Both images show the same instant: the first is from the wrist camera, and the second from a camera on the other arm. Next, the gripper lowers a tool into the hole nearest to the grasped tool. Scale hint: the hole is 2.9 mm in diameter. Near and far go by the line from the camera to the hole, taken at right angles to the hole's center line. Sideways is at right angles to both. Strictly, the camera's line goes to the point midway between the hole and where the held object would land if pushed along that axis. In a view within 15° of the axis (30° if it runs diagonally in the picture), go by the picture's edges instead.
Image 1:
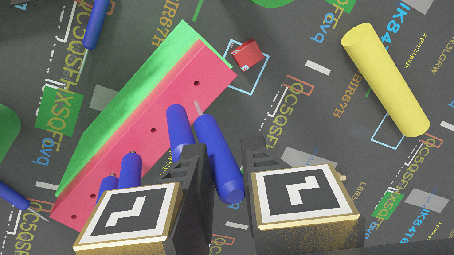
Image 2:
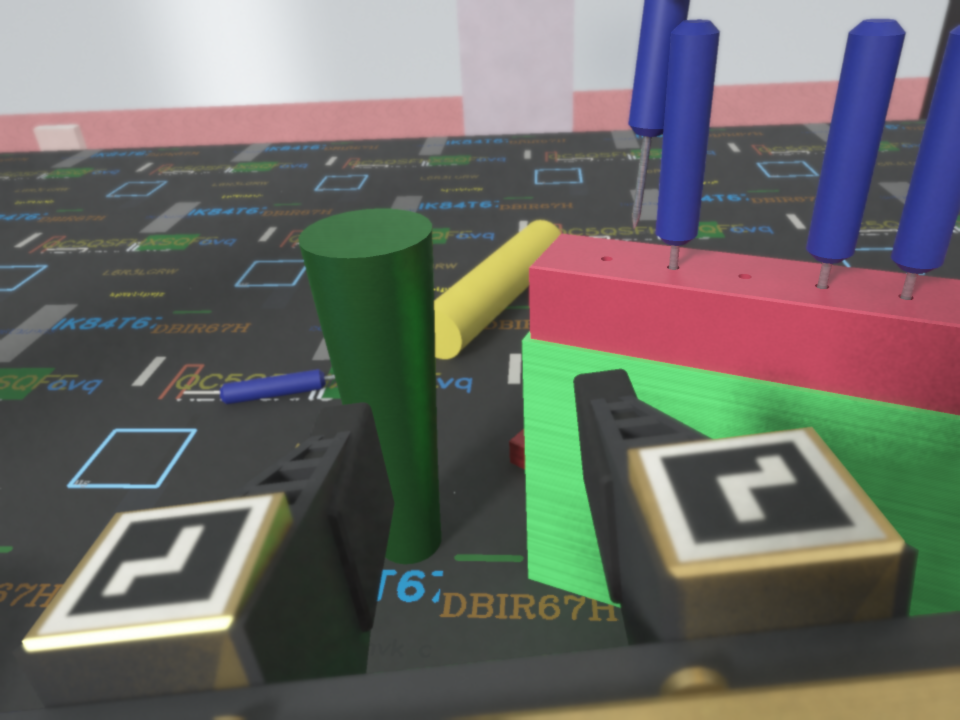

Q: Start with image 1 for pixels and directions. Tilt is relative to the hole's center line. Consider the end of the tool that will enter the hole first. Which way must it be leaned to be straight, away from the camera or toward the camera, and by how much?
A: Away from the camera, 7°

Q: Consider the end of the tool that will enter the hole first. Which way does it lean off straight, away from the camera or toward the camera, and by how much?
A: Toward the camera, 7°

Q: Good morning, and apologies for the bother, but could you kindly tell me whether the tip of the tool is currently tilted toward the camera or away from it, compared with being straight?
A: Toward

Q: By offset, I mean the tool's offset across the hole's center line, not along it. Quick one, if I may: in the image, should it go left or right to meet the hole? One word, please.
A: right

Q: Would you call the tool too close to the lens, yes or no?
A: No
